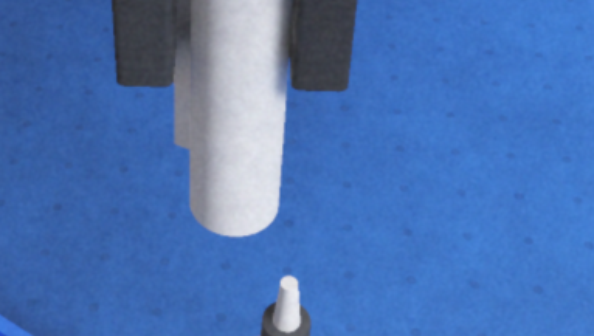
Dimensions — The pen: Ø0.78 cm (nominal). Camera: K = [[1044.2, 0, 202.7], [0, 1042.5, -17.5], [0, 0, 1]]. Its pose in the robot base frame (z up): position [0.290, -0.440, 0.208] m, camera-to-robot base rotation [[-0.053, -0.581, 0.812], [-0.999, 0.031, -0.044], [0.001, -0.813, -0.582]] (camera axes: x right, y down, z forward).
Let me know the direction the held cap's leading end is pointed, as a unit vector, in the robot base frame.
[-0.02, 0.01, -1.00]
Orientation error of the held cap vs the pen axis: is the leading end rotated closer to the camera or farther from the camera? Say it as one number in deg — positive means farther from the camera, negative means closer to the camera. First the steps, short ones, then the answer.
Leading end at (233, 204)
30 mm back along its center line: (240, 30)
If it were straight, that would be at (238, 33)
The difference has a component of 3.9 px farther from the camera
At about 5.1 px/mm, that's 3.9 / 5.1 = 0.8 mm
Its top leans asin(0.8 / 30) = 2° that way, so its leading end points closer to the camera
Answer: -2
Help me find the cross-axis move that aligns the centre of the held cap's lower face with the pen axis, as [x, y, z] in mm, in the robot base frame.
[-6.3, -7.4, 0.0]
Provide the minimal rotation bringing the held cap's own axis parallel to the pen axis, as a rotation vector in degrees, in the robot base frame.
[-1, -1, 0]
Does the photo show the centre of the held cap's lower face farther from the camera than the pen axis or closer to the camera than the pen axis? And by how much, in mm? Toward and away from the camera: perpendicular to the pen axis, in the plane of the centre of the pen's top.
farther, 5.2 mm
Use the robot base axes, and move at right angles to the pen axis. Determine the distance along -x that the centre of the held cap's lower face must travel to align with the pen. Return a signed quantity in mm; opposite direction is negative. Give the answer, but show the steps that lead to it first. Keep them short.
Move right ≈ 8.2 mm, along [-0.14, -0.99, 0.00]
Move farther from the camera ≈ -5.2 mm, along [0.99, -0.14, 0.00]
x: 8.2 × -0.14 + -5.2 × 0.99 = -6.3 mm
Answer: 6.3
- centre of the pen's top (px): (289, 283)
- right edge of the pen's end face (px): (297, 283)
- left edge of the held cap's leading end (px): (190, 201)
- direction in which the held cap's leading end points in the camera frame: [-0.01, 0.83, 0.56]
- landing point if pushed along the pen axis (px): (232, 249)
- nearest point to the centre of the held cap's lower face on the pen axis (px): (292, 237)
